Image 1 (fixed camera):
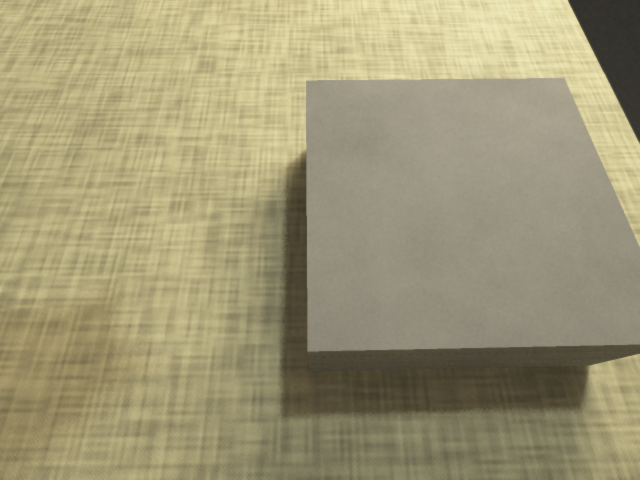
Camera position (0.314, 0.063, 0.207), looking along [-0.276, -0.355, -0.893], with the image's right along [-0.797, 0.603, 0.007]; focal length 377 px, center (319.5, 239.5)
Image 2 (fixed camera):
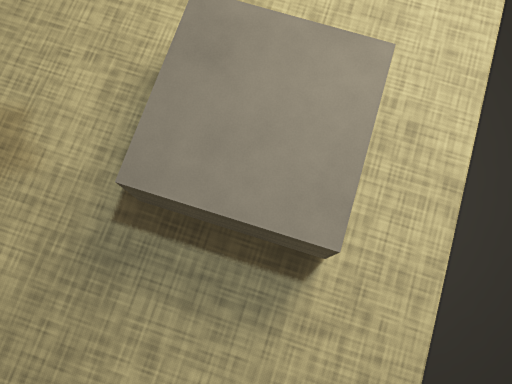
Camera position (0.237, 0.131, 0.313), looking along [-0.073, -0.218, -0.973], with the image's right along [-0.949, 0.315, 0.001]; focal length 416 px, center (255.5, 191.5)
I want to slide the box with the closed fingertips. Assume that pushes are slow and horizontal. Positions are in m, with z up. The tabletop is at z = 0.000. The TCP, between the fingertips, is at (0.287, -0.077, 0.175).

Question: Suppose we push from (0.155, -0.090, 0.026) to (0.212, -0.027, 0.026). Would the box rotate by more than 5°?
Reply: Yes.
